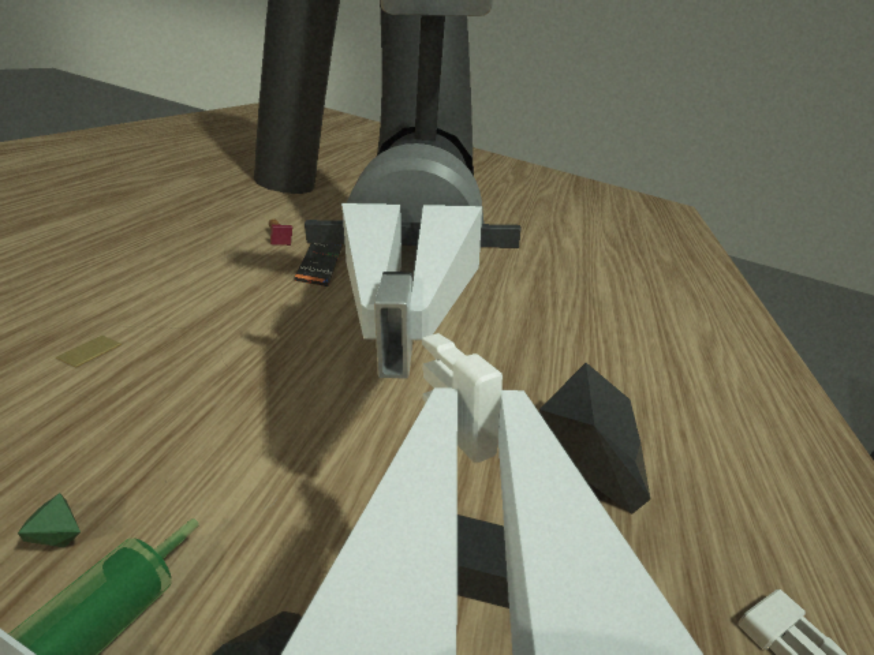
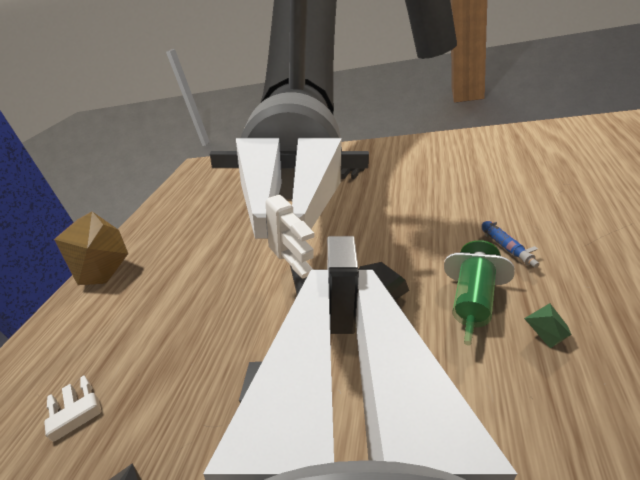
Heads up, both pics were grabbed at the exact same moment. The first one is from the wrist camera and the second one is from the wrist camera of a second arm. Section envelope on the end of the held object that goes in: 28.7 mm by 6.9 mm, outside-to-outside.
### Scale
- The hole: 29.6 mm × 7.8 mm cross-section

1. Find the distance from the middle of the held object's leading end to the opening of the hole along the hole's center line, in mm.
12 mm
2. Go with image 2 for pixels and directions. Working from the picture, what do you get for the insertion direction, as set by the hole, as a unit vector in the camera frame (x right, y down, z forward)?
[0.00, 0.54, -0.84]
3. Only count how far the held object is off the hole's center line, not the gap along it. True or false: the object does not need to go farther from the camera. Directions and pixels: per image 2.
True
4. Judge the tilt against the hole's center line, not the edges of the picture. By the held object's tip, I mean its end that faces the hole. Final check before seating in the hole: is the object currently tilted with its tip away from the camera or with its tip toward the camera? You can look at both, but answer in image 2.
It is tilted with its tip 4° away from the camera.
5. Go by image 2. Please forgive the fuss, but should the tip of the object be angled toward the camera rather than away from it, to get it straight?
Yes
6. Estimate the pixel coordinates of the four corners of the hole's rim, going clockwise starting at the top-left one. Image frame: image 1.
(379, 307), (401, 307), (403, 375), (382, 374)
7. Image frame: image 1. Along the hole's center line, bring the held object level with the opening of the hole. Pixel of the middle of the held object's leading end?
(432, 349)
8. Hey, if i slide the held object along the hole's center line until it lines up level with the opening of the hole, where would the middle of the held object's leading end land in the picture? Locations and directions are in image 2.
(307, 271)
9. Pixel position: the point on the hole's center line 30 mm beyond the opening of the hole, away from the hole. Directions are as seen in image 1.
(382, 392)
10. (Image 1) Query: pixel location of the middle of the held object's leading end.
(430, 367)
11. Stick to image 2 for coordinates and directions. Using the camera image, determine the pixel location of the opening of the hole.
(340, 266)
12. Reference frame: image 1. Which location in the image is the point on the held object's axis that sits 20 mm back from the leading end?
(461, 395)
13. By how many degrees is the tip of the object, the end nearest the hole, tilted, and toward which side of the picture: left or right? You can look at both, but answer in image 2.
32° to the right
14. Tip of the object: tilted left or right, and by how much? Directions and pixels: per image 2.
Right by 32°
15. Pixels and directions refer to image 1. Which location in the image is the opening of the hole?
(391, 342)
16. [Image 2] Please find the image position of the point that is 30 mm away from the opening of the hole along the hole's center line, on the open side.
(337, 232)
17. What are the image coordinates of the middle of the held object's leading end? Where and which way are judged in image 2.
(308, 256)
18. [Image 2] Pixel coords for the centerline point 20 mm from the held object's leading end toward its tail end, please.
(288, 236)
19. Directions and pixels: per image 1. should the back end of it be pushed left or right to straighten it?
left
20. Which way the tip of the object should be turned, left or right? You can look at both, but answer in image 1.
It should be turned to the right.
